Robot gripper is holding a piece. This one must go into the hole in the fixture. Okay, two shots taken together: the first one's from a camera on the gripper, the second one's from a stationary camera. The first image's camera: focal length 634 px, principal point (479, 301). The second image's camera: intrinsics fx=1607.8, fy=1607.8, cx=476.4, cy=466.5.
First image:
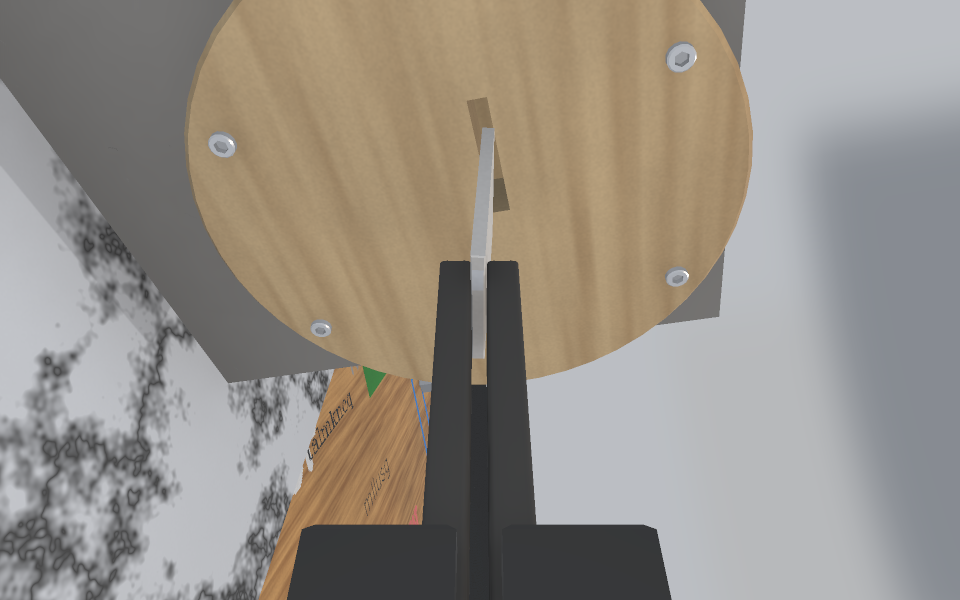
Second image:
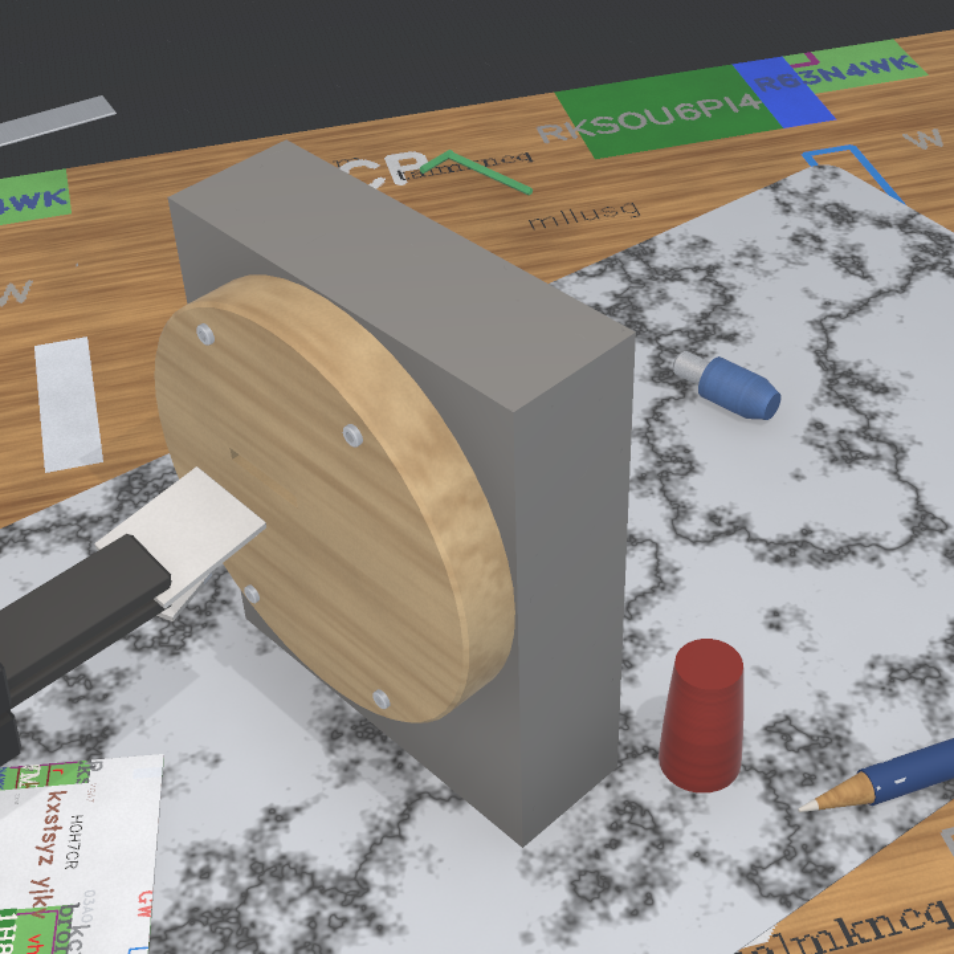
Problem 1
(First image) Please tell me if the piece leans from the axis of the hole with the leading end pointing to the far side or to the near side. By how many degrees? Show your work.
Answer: If it were straight, the piece would be seen about 33° from end-on
It's seen about 38° from end-on
Its tail end leans 38 - 33 = 5° to the far side, so its leading end points to the near side
Answer: 5 deg to the near side

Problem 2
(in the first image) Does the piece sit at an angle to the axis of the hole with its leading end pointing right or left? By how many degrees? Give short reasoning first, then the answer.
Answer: Leading end at (487, 182)
30 mm back along its center line: (478, 302)
If it were straight, that would be at (489, 291)
The difference has a component of 11.4 px left
At about 6.48 px/mm, that's 11.4 / 6.48 = 1.8 mm
Its tail end leans asin(1.8 / 30) = 3° that way, so its leading end points right
Answer: 3 deg right

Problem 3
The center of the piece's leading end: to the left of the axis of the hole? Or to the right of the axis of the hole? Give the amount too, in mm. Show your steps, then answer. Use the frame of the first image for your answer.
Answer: Leading end at (487, 182), hole at (489, 159)
Gap along the axis ≈ 9.3 mm
Pushed straight in, it lands at (487, 156)
Its miss has a component of 2.2 px left
Scale that way ≈ 5.05 px/mm
Offset = 2.2 / 5.05 = 0.4 mm
Answer: 0.4 mm left

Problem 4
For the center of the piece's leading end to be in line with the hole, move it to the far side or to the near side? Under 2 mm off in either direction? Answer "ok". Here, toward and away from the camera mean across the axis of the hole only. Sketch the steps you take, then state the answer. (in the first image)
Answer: The first image: leading end at (487, 182), hole at (489, 159)
The second image: leading end at (231, 496), hole at (263, 477)
Let g be the gap along the axis, d the offset away from the first image's camera, and s the offset to the right in the first image
s ≈ -0.4 mm
In the first image it looks 4.4 mm out along the axis: 0.51 g + 0.86 d = 4.4
In the second image it looks 8.8 mm out along the axis: 0.91 g - 0.23 d - 0.33 s = 8.8
Solving: g = 9.4 mm, d = -0.5 mm
Answer: ok

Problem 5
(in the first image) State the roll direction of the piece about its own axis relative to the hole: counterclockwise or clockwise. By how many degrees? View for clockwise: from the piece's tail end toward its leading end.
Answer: 11 deg clockwise

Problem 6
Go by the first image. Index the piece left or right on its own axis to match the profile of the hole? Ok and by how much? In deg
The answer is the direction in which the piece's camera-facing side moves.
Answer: 11 deg left
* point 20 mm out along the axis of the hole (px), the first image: (491, 219)
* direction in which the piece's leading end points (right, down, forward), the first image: [0.06, -0.75, 0.66]
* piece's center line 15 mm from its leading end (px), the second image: (184, 533)
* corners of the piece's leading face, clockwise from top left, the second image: (197, 466), (266, 522), (266, 527), (197, 471)
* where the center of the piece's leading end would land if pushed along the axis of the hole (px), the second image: (262, 477)
